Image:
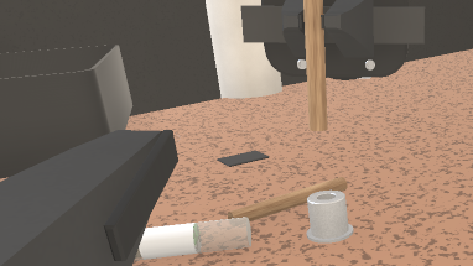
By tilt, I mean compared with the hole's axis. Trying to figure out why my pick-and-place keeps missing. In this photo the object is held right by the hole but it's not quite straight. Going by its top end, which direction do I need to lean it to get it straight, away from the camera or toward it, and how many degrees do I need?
Toward the camera, 3.8°

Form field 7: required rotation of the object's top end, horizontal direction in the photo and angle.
Left, 4.0°

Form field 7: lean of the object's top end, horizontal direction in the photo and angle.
Right, 4.0°

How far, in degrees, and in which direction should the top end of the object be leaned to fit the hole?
4.0° to the left
